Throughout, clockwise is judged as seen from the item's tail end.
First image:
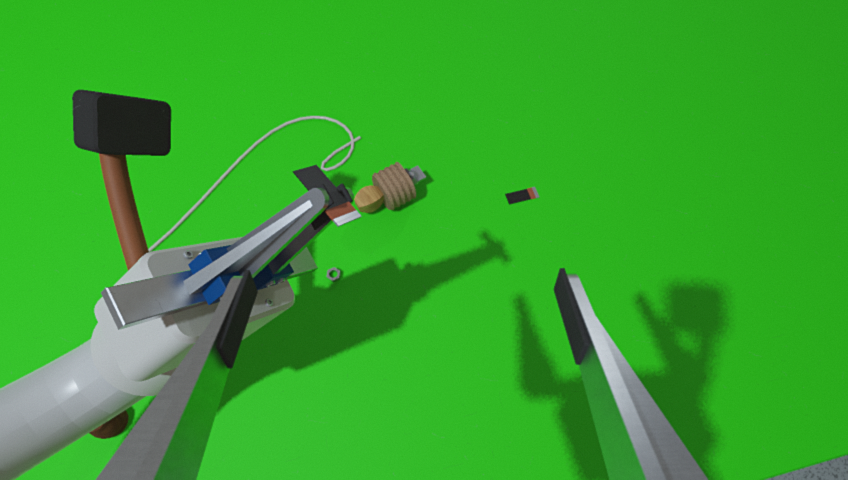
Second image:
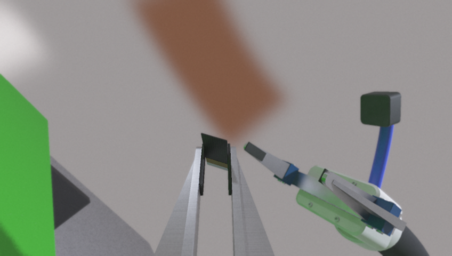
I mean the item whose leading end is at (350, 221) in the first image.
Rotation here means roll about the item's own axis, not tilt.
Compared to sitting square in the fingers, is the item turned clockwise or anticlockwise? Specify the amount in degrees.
clockwise, 20°
